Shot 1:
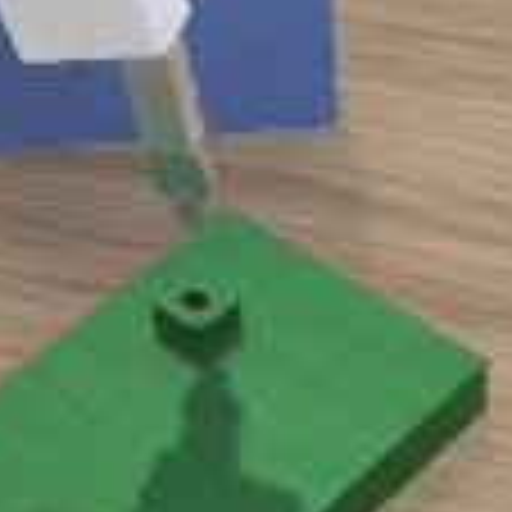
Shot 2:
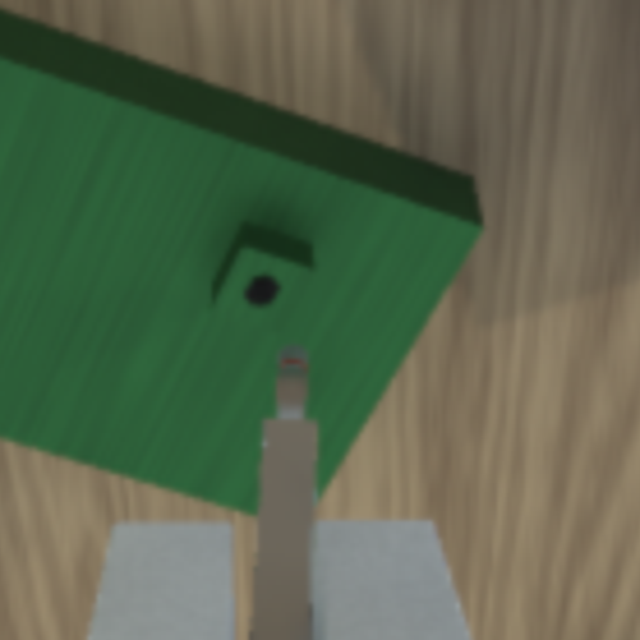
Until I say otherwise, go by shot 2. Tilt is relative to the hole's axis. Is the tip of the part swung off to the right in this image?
Yes.
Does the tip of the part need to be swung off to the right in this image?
No.
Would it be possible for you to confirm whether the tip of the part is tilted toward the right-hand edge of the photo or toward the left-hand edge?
It is tilted toward the right-hand edge.
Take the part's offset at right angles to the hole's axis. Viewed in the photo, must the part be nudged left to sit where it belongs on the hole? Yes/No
Yes
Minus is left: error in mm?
3.0 mm
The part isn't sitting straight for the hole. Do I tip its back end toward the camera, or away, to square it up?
Away
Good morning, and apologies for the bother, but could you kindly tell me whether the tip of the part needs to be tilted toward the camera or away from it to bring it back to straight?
Toward
